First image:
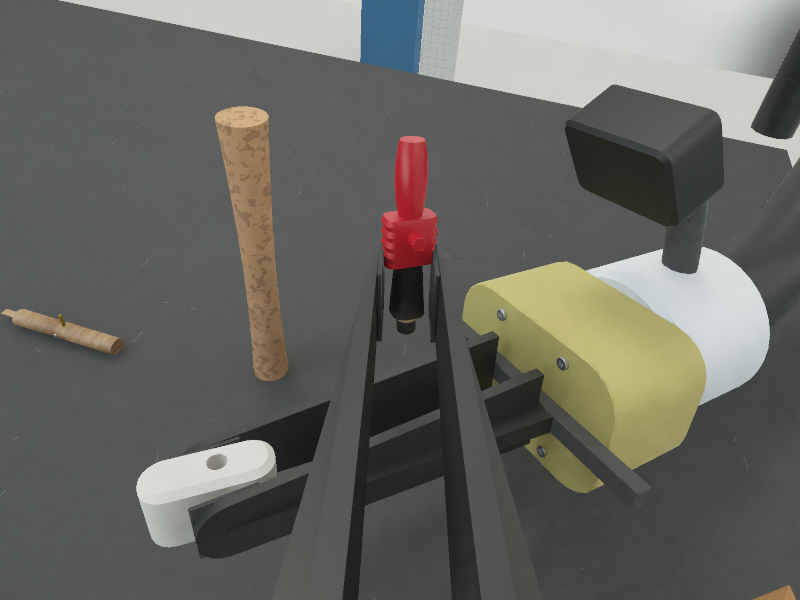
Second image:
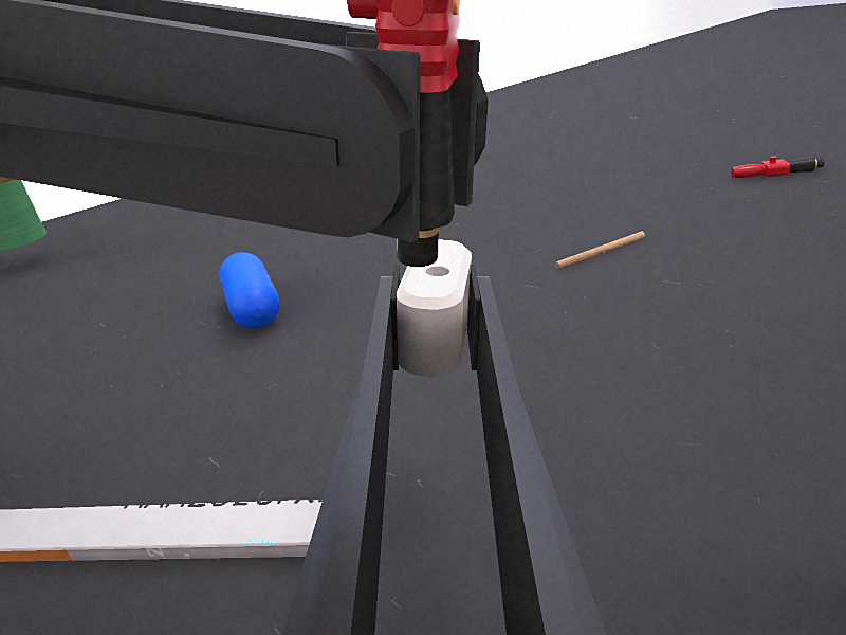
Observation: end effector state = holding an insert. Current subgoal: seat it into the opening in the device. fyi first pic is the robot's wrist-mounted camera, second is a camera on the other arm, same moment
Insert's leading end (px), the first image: (405, 329)
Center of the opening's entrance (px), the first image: (216, 461)
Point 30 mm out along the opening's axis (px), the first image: (199, 380)
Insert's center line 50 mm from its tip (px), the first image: (411, 165)
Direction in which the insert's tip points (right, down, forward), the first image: [-0.03, 0.86, 0.51]
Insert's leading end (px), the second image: (417, 258)
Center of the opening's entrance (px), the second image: (437, 270)
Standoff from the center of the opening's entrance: 30 mm
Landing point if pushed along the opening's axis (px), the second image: (418, 428)
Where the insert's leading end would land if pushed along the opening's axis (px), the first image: (403, 404)
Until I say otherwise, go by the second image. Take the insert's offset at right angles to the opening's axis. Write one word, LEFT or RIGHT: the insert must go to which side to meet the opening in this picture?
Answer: RIGHT
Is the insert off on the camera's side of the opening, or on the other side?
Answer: the camera's side
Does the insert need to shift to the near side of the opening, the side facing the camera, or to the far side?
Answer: far
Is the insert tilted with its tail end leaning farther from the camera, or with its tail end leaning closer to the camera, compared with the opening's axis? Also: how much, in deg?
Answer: Closer, 1°
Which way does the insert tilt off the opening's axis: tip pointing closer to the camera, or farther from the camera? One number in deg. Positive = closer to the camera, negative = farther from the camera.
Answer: -1
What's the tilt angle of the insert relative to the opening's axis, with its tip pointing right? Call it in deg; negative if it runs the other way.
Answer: -1
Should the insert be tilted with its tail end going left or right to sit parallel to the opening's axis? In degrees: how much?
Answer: Left, 1°
